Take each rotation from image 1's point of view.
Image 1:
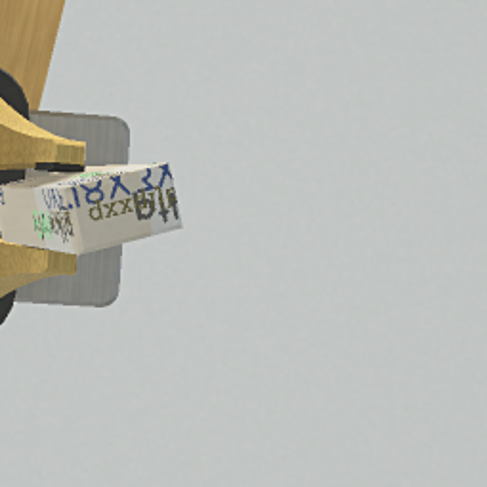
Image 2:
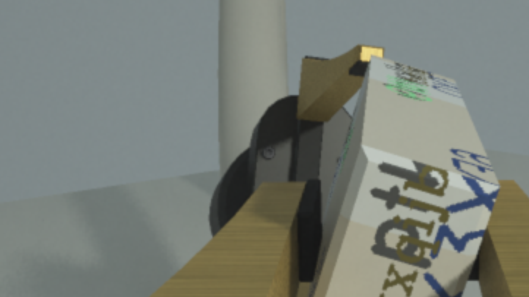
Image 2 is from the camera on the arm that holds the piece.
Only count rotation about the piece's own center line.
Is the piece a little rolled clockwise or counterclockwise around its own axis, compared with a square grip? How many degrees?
Counterclockwise, 18°
